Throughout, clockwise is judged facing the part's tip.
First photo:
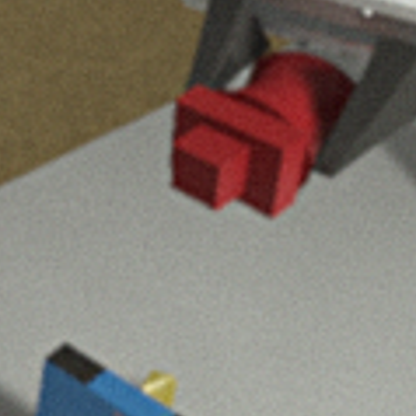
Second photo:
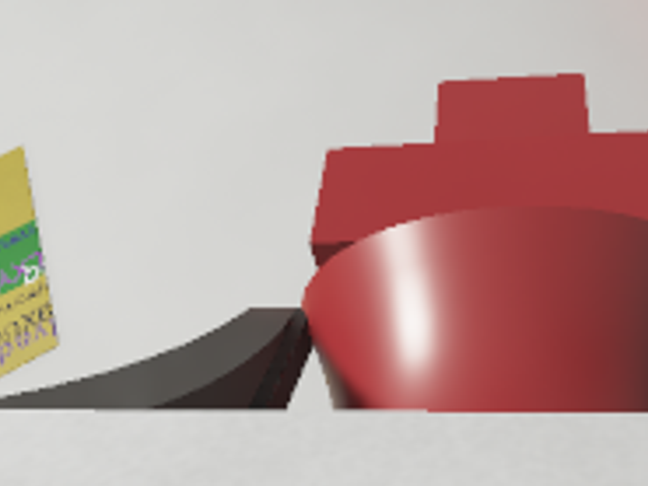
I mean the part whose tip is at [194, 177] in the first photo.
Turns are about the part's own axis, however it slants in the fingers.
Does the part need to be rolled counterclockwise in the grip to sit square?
yes

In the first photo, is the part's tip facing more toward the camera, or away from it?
toward
